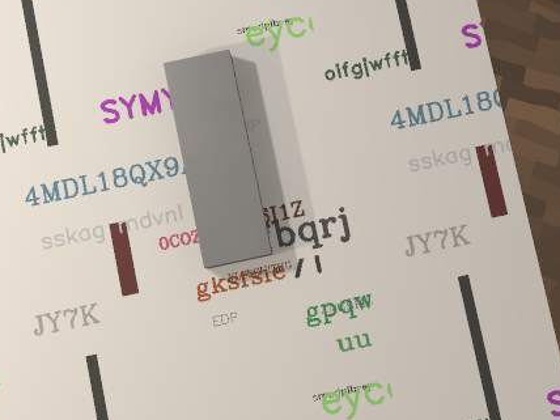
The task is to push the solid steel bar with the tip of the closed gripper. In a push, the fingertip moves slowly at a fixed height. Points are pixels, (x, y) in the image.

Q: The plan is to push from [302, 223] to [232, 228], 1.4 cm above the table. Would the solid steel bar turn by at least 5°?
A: Yes
